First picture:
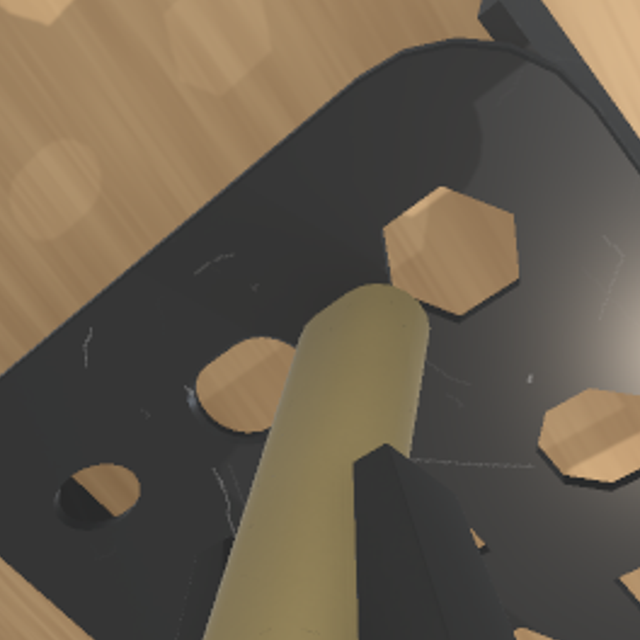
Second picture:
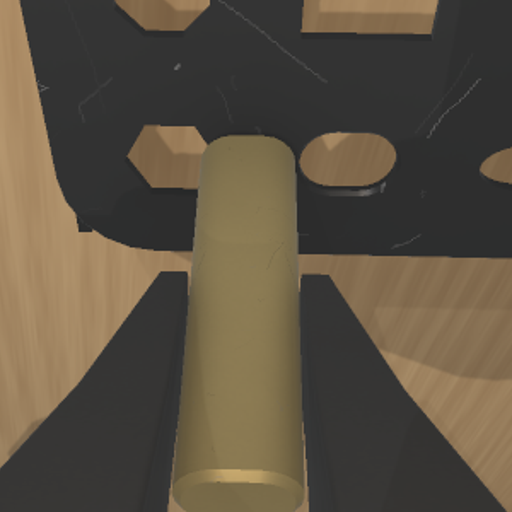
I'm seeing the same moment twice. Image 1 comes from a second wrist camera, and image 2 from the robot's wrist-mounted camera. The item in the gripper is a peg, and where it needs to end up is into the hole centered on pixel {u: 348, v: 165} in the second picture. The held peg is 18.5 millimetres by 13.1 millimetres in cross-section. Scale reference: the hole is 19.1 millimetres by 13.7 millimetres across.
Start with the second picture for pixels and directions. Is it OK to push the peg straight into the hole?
Not yet. Shift the peg 19.5 mm right and 3.6 mm away from the camera. Then guide it straight in.
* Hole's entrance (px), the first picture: (252, 392)
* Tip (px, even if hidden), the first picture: (364, 334)
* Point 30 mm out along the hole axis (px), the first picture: (199, 522)
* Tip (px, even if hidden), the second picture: (248, 161)
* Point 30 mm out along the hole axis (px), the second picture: (357, 273)
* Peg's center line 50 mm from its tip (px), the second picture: (242, 353)
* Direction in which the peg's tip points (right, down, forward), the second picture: [0.04, -0.79, 0.61]
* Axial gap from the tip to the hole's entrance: 1.5 mm
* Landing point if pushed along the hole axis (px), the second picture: (248, 156)
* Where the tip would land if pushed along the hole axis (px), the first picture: (365, 328)
